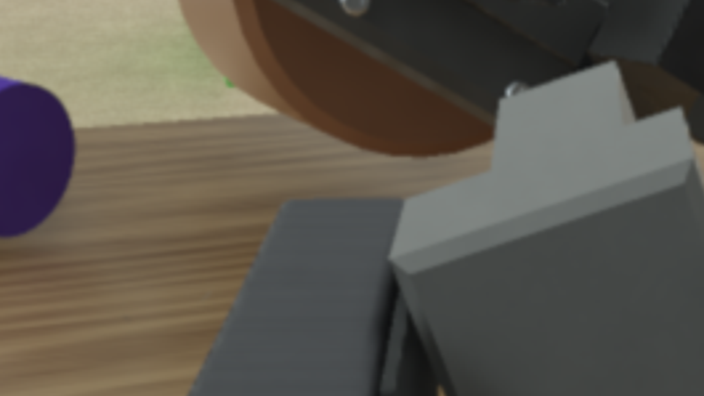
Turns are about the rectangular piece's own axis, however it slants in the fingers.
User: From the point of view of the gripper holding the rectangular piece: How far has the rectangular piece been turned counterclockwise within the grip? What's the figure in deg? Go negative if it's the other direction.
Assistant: 18

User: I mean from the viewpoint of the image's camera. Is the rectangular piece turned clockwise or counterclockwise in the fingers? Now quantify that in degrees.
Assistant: counterclockwise, 18 degrees

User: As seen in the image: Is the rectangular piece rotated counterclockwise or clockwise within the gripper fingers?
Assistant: counterclockwise

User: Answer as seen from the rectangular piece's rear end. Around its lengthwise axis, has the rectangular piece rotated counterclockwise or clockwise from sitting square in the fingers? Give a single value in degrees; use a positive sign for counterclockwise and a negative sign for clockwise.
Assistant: 18
